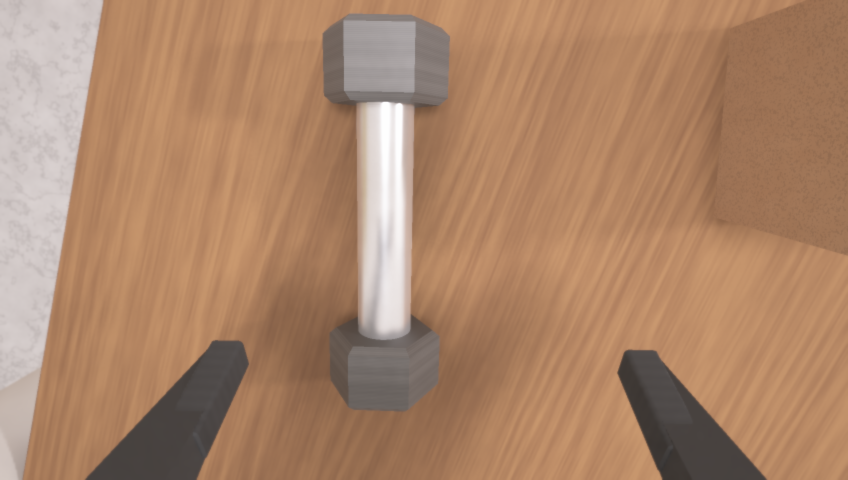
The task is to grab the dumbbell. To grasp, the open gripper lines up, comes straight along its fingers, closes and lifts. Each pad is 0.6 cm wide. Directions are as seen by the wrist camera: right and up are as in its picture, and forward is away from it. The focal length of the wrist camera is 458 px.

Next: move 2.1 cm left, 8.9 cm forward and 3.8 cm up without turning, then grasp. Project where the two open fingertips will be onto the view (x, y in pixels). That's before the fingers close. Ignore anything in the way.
(276, 218) and (487, 222)

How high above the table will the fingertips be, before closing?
1.8 cm

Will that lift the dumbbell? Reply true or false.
true

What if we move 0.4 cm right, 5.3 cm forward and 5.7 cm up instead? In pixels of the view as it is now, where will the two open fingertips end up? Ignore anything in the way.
(312, 163) and (569, 166)
